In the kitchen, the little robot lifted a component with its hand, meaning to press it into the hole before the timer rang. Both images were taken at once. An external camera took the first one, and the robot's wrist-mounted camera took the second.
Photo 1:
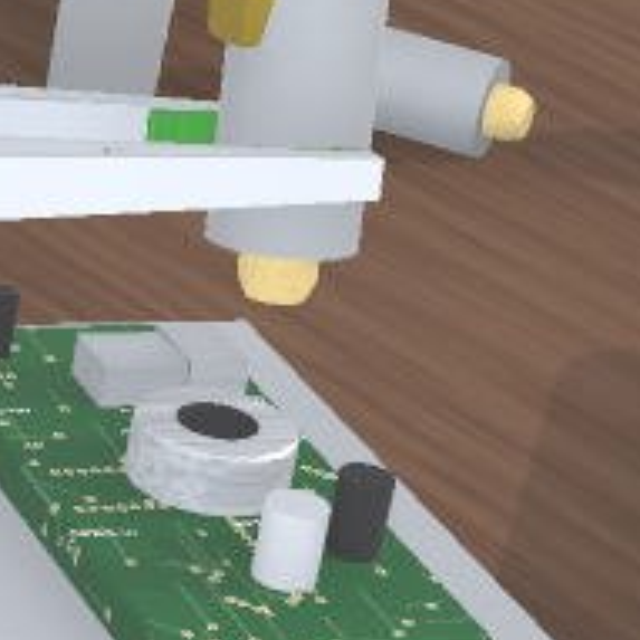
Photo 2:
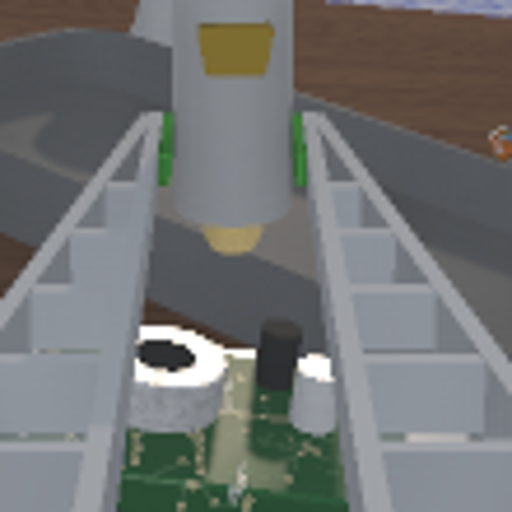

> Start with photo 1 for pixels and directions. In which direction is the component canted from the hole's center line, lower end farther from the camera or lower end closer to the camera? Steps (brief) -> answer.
If it were straight, the component would be seen about 68° from end-on
It's seen about 77° from end-on
Its rear end leans 77 - 68 = 9° farther from the camera, so its lower end points closer to the camera
Answer: closer
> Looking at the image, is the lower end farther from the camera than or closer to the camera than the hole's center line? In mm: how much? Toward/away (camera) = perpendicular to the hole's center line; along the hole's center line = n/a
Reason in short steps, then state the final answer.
Photo 1: lower end at (274, 296), hole at (217, 420)
Photo 2: lower end at (232, 244), hole at (164, 354)
Let g be the gap along the axis, d the offset away from photo 1's camera, and s the offset to the right in photo 1
s ≈ 3.5 mm
In photo 1 it looks 13.7 mm out along the axis: 0.91 g + 0.41 d = 13.7
In photo 2 it looks 6.7 mm across the axis (right is positive): -0.91 d + 0.41 s = 6.7
Solving: g = 17.7 mm, d = -5.8 mm
Answer: closer, 5.8 mm
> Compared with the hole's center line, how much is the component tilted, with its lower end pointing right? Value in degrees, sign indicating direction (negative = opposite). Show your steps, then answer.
Lower end at (274, 296)
20 mm back along its center line: (296, 107)
If it were straight, that would be at (309, 116)
The difference has a component of 14.0 px left
At about 9.89 px/mm, that's 14.0 / 9.89 = 1.4 mm
Its rear end leans asin(1.4 / 20) = 4° that way, so its lower end points right
Answer: 4
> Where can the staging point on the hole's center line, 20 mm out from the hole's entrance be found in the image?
(249, 250)
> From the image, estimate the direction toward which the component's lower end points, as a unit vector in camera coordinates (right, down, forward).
[-0.09, 0.96, 0.28]
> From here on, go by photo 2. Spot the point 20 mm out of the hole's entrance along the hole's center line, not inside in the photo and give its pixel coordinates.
(187, 223)
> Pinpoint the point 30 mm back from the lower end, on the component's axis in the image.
(232, 32)
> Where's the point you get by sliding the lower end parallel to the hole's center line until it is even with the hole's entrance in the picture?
(211, 359)
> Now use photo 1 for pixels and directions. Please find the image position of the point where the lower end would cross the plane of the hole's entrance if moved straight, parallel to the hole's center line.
(245, 448)
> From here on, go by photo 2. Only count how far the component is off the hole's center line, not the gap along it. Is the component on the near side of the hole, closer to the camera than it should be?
No
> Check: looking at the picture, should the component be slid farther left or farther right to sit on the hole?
Farther left
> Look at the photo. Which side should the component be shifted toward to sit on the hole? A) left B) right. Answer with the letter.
A
